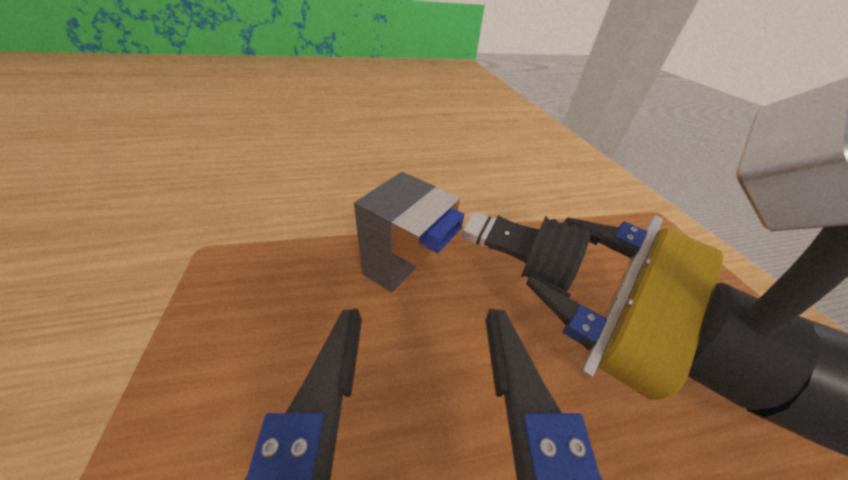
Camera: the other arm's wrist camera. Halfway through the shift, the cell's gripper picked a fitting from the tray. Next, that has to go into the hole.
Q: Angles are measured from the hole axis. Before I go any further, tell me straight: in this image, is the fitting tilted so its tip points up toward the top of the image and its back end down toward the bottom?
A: No
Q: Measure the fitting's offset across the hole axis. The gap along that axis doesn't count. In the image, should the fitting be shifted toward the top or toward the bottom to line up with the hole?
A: Toward the bottom
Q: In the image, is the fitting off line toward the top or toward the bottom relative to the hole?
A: Toward the top
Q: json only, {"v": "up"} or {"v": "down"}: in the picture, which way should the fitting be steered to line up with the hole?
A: {"v": "down"}
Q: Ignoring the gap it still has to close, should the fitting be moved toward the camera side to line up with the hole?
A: Yes
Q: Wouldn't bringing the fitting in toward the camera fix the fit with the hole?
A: Yes
